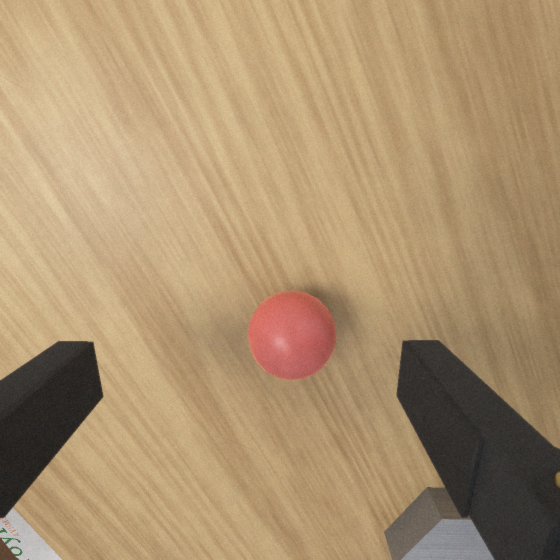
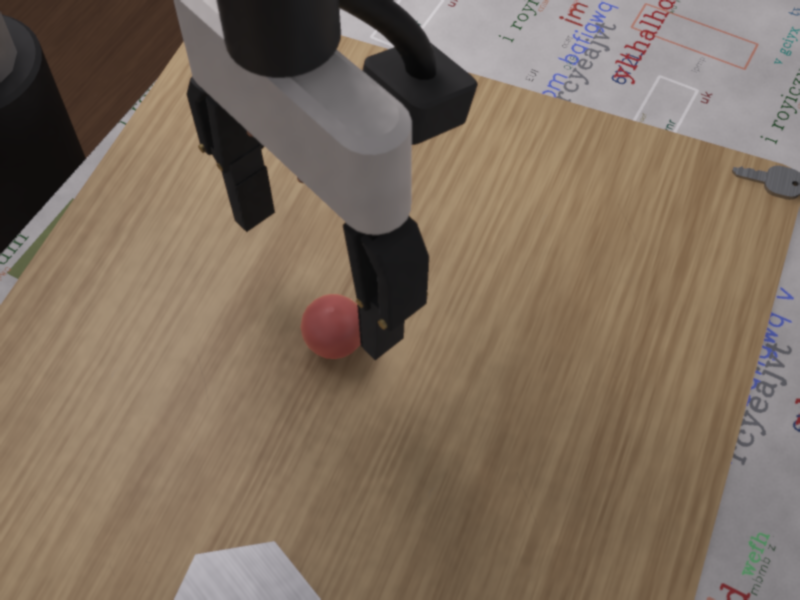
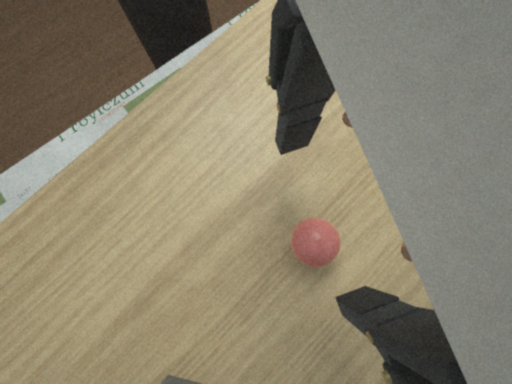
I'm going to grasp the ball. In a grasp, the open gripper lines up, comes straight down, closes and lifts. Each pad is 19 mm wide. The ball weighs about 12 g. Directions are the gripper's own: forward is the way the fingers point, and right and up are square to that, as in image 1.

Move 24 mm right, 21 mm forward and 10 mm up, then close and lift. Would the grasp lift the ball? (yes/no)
no

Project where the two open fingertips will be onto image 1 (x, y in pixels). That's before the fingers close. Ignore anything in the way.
(191, 312) and (448, 311)
